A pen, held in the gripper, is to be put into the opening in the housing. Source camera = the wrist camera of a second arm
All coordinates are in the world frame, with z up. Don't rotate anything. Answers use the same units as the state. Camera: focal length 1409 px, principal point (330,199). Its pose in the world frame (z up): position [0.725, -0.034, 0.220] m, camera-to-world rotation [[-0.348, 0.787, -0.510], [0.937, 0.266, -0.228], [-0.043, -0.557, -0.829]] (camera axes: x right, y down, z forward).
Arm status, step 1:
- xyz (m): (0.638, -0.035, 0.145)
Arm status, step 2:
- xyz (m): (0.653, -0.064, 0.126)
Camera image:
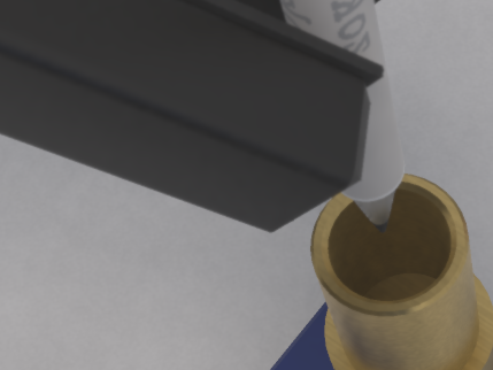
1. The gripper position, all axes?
(0.653, -0.064, 0.126)

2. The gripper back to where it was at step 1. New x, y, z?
(0.638, -0.035, 0.145)

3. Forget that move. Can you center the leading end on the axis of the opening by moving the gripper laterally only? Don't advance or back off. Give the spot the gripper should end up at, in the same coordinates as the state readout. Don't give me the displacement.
(0.653, -0.064, 0.126)
